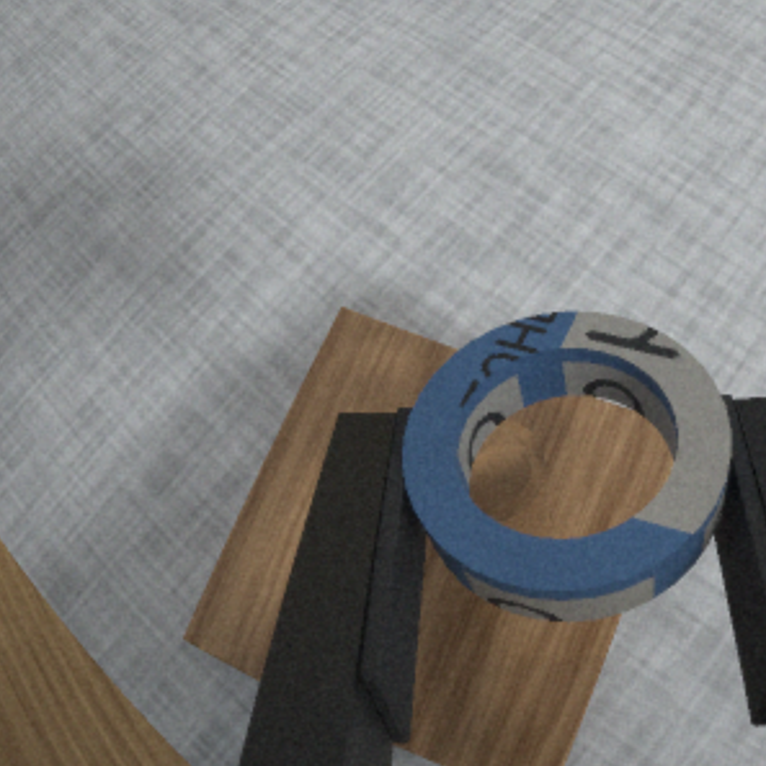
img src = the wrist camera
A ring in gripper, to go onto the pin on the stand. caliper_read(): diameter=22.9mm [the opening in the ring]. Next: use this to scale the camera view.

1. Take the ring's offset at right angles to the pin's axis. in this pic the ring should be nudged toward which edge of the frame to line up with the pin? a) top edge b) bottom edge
a
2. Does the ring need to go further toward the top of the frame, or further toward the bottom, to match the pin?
Further toward the top
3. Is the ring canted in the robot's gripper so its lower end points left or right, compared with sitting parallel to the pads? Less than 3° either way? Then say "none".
Right
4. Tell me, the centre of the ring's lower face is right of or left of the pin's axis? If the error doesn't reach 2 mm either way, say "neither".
Right
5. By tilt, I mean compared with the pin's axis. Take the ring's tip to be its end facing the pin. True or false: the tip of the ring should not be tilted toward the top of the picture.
False
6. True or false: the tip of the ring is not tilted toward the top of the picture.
True
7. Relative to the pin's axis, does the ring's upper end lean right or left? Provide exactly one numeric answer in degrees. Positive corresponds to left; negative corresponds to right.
+5
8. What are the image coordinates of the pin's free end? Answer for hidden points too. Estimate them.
[489, 465]
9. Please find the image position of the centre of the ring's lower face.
[571, 479]
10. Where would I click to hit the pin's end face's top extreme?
[490, 424]
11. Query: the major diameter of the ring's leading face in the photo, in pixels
303 px
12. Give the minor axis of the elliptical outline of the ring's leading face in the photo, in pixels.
260 px
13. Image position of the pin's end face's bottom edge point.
[487, 506]
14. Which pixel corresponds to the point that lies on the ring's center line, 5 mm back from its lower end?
[567, 456]
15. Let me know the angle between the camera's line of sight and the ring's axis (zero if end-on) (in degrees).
29°
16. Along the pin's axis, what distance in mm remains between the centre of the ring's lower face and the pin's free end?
Can't tell exactly when looking along the axis: roughly 6 to 17 mm. A look from the side would help.
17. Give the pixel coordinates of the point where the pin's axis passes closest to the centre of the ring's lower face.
[483, 449]
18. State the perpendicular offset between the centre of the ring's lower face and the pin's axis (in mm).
10.3 mm
